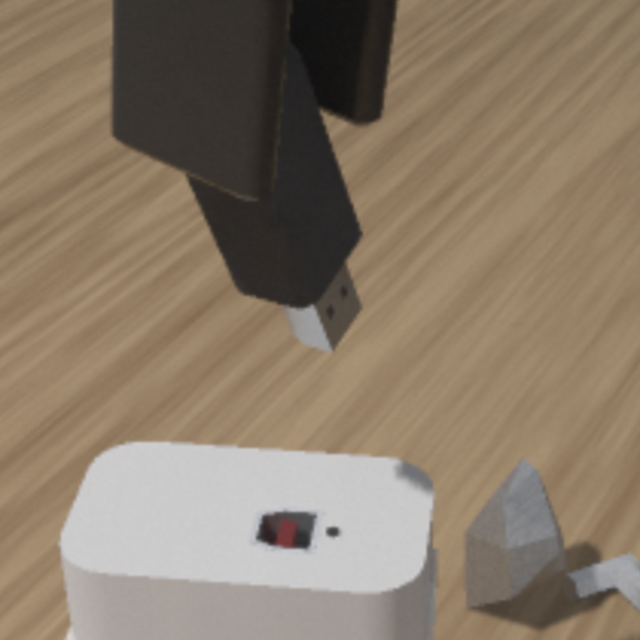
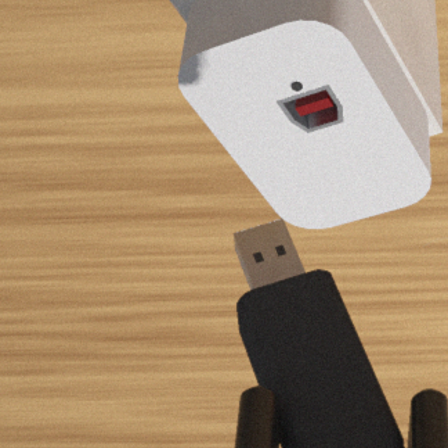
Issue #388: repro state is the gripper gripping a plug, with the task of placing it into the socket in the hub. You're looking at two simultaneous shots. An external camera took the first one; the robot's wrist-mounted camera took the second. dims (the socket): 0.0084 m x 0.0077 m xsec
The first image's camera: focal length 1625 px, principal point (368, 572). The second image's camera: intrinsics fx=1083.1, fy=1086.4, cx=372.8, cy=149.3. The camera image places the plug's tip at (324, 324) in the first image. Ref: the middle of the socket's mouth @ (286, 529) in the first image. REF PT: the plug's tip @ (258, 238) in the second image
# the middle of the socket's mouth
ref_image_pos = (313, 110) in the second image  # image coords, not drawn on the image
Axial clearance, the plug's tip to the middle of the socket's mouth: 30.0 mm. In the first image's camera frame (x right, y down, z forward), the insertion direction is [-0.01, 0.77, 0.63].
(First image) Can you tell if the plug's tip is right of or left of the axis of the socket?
right

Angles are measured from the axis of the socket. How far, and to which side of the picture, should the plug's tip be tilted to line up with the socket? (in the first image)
15° to the left

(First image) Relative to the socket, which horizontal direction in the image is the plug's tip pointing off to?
Right

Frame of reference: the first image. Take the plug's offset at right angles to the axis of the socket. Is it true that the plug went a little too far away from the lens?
Yes

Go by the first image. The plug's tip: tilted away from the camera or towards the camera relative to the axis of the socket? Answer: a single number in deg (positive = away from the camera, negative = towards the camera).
17

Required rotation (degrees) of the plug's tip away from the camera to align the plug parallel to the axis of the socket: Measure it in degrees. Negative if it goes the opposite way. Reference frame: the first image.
-17

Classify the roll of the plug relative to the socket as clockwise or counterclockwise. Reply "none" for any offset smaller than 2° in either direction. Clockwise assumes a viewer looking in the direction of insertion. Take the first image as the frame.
clockwise
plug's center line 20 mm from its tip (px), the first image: (281, 216)
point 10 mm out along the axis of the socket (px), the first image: (284, 471)
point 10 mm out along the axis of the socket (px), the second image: (311, 152)
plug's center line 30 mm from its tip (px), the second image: (325, 405)
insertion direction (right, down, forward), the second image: [0.00, -0.74, 0.67]
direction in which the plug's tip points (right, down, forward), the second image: [-0.37, -0.73, 0.57]
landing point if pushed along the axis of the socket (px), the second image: (270, 101)
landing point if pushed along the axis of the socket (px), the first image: (327, 507)

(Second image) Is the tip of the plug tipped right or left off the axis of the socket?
left
